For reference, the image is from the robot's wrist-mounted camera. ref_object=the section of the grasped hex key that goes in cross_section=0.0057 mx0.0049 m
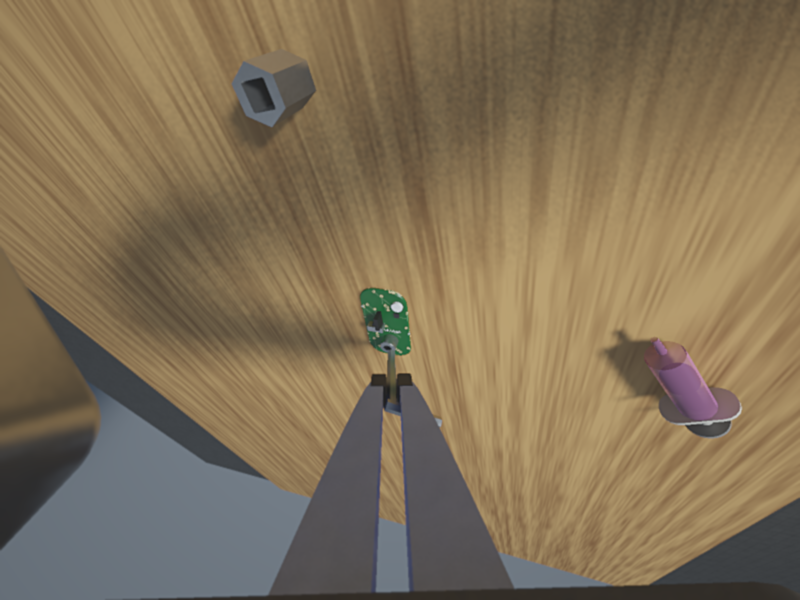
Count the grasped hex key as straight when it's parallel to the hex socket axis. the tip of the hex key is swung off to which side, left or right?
left
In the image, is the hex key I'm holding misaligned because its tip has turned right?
No
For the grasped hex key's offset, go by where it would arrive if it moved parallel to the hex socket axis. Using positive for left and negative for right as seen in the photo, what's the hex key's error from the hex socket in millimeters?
-3.7 mm
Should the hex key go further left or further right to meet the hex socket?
left
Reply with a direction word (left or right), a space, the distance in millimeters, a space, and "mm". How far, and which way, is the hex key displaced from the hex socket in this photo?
right 3.7 mm
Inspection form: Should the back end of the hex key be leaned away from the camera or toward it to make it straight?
The back end should be leaned 37° away from the camera.
